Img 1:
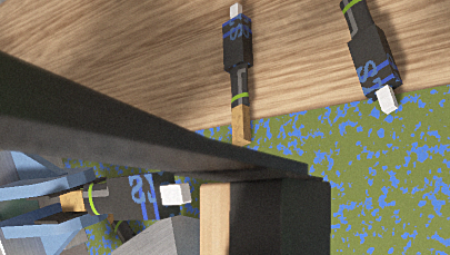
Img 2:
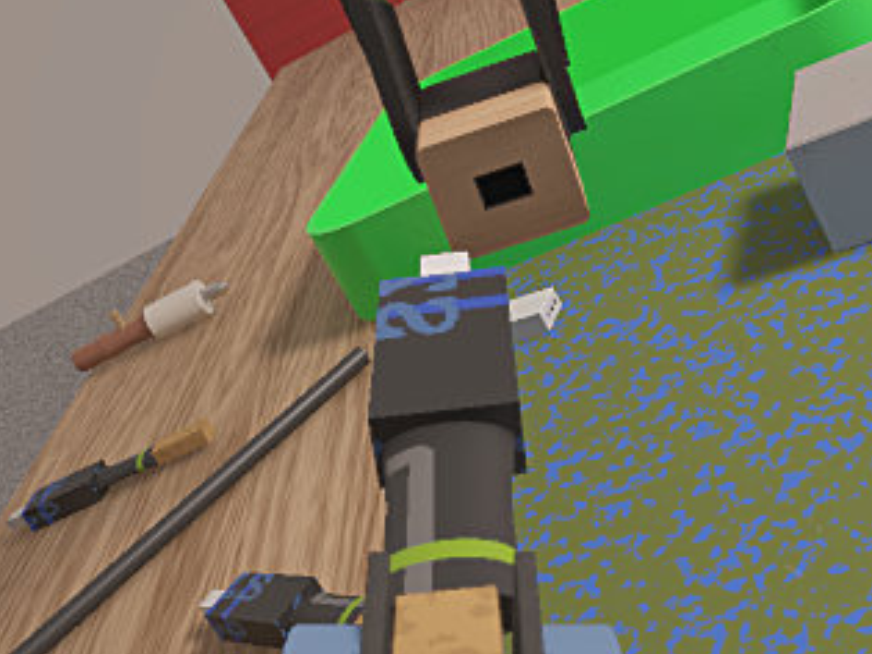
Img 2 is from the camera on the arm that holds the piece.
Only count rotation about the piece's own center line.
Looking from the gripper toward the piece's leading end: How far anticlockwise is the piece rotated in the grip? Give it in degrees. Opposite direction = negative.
+7
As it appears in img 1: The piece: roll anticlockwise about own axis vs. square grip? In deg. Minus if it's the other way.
-7
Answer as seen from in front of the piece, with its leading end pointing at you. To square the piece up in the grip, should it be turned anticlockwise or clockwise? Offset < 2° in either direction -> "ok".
anticlockwise
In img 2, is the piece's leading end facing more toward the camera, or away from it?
away
